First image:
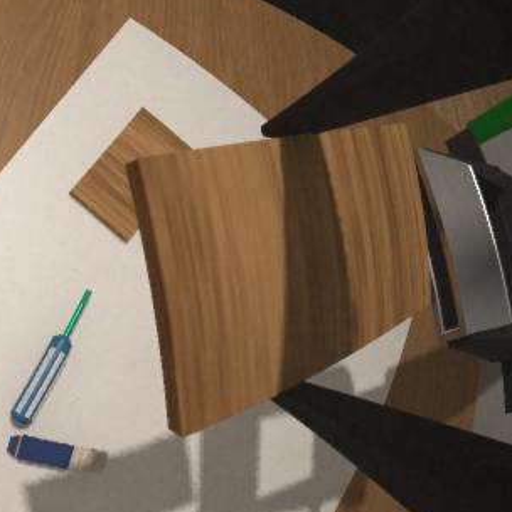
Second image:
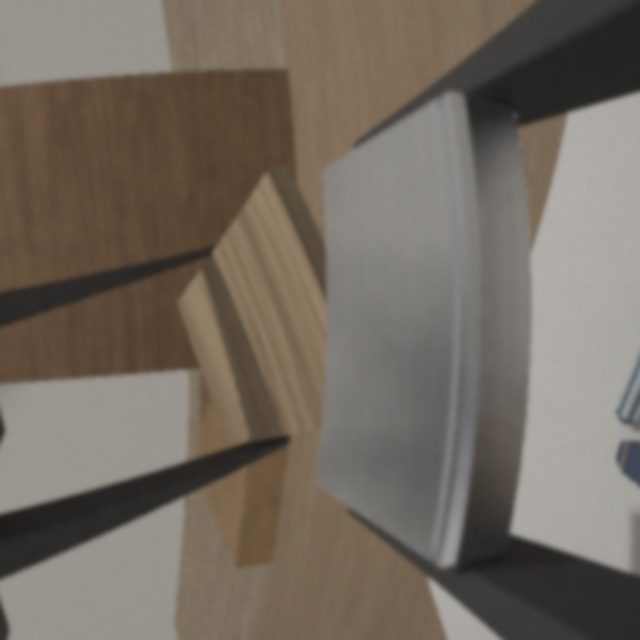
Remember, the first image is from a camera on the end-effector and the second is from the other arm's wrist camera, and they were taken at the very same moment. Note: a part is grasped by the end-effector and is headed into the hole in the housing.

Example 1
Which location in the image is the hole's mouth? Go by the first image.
[432, 242]
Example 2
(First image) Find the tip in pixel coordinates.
[416, 214]
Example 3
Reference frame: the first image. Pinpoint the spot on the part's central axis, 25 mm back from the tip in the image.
[378, 229]
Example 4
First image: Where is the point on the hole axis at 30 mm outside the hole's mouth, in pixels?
[379, 238]
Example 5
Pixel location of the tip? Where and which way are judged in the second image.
[331, 286]
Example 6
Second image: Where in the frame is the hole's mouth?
[353, 327]
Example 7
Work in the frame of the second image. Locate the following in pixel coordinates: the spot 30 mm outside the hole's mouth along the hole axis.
[295, 326]
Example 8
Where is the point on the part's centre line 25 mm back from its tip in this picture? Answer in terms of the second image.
[286, 318]
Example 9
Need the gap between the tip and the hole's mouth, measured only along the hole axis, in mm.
7.5
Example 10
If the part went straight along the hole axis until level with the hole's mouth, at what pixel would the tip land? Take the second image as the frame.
[347, 283]
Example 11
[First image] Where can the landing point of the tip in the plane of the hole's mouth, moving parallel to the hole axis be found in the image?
[428, 215]
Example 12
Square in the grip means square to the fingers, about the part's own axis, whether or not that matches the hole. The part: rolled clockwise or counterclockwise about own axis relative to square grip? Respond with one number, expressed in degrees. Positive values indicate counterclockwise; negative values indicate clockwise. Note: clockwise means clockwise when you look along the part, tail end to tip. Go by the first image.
1
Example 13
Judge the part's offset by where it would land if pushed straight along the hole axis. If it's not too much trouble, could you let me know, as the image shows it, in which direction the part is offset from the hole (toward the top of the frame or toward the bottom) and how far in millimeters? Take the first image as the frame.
Toward the top of the frame, 7.5 mm
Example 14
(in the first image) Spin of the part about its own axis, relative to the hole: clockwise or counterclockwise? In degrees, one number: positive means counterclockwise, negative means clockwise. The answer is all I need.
-19
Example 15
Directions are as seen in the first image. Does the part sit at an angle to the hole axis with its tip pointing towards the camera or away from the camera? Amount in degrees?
6° away
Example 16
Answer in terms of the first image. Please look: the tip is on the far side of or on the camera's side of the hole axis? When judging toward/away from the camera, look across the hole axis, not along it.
far side
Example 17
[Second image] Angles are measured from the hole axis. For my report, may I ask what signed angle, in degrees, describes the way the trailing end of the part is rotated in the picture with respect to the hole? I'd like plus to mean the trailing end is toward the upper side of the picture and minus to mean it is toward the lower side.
-14°
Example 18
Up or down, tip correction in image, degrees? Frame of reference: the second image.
Down 14°
